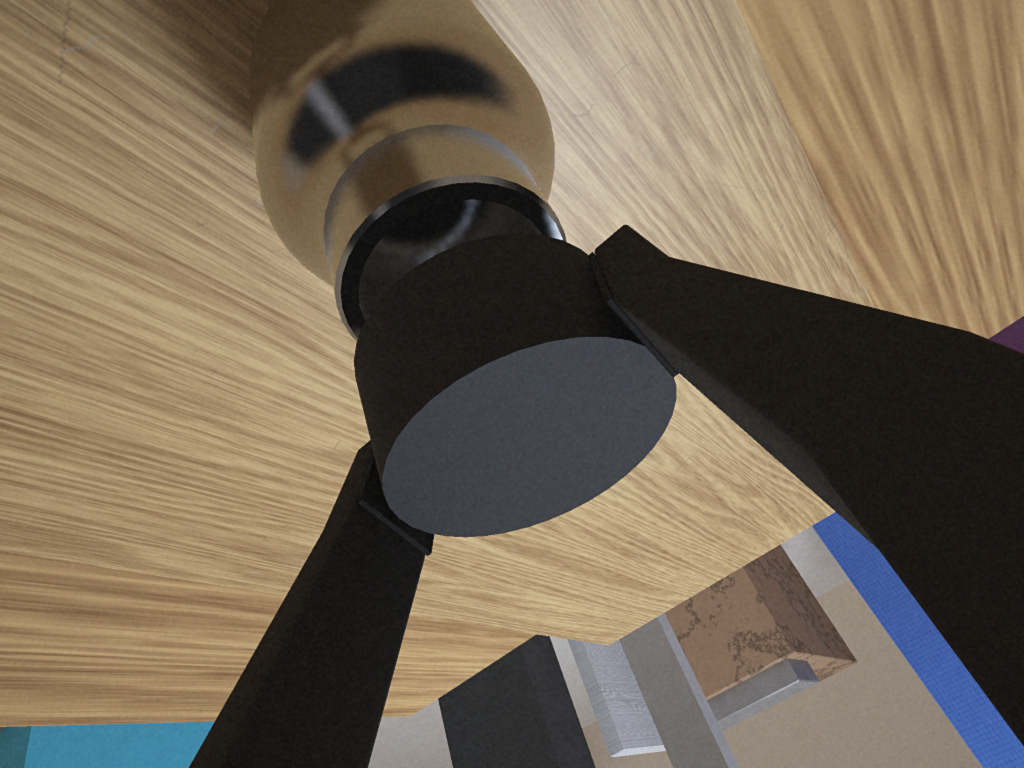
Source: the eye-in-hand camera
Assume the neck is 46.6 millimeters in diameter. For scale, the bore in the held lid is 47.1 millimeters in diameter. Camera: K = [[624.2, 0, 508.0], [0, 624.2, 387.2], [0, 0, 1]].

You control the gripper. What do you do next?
Shift the held lid 1.2 mm left and 4.1 mm to the near side. Then slide it straight on.
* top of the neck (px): (458, 288)
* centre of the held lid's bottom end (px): (489, 347)
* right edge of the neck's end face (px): (563, 245)
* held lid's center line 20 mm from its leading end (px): (525, 429)
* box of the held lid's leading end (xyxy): [353, 232, 611, 434]
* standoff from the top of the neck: 14.1 mm
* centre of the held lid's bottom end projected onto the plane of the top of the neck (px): (469, 300)
